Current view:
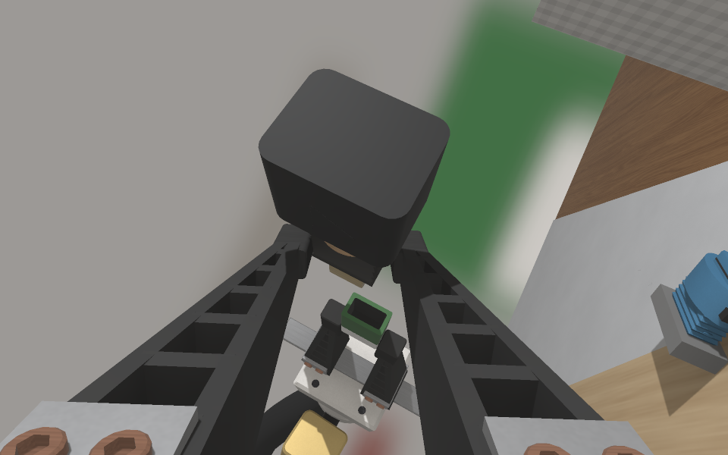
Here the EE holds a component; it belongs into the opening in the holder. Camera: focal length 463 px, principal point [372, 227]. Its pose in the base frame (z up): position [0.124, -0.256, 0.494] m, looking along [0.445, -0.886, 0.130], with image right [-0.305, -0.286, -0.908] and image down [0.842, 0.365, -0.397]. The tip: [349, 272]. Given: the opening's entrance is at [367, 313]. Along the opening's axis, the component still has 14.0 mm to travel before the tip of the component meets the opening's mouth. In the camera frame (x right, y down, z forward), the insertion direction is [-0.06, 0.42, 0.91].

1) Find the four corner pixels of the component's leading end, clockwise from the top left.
[338, 257], [369, 273], [361, 288], [329, 271]
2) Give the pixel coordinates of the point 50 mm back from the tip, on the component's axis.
[352, 211]
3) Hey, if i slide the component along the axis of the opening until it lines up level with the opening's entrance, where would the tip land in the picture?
[349, 284]
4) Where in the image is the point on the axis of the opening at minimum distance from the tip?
[369, 303]
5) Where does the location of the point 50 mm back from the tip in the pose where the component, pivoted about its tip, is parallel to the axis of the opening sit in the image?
[352, 211]
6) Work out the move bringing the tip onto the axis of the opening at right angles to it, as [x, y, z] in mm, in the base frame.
[4.8, 5.7, -11.2]
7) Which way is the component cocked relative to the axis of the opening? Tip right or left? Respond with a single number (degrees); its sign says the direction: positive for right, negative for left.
0.0
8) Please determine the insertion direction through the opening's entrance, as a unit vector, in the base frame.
[0.77, -0.63, 0.01]
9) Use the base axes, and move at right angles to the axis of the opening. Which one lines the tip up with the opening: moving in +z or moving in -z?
-z
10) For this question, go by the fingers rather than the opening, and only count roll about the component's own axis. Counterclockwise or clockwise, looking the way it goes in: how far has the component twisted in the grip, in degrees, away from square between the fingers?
clockwise, 25.8 degrees
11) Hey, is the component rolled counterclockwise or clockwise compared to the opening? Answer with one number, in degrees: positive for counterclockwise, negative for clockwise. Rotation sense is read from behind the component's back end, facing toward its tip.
+0.4
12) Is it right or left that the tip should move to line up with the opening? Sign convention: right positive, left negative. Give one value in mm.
+8.3
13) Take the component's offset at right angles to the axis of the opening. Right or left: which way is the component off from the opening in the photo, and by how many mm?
Left, 8.3 mm
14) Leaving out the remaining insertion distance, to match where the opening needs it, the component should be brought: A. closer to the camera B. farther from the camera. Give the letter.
A
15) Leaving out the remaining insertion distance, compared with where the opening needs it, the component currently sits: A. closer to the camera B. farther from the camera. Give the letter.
B
